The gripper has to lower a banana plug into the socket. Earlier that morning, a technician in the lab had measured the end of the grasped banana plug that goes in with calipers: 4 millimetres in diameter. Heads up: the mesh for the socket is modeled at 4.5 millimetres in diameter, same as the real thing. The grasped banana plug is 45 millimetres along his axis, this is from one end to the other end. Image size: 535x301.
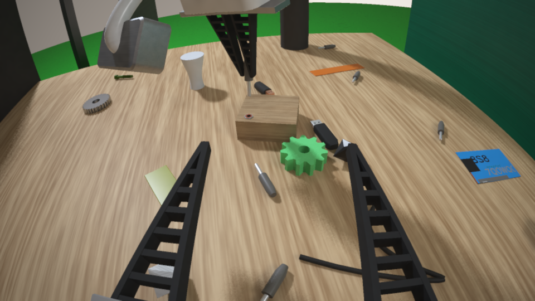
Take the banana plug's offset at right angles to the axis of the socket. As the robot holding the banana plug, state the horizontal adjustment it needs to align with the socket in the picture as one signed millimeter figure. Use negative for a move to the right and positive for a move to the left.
+2.4 mm
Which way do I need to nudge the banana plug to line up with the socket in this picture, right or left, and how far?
Left, 2.4 mm
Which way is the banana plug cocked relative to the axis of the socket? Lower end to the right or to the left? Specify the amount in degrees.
2 degrees left
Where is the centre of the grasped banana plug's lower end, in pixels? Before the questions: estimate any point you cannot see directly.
(249, 96)
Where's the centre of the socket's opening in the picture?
(248, 115)
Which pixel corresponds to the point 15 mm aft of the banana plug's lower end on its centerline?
(248, 82)
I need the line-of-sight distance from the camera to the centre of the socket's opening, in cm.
31.2 cm
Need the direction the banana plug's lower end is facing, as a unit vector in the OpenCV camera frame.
[0.01, 0.87, 0.49]
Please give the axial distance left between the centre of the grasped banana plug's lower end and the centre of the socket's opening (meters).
0.0240
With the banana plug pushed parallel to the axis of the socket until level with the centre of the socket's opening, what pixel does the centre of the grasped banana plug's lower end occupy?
(250, 115)
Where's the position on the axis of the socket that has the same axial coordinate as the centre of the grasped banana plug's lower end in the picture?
(247, 97)
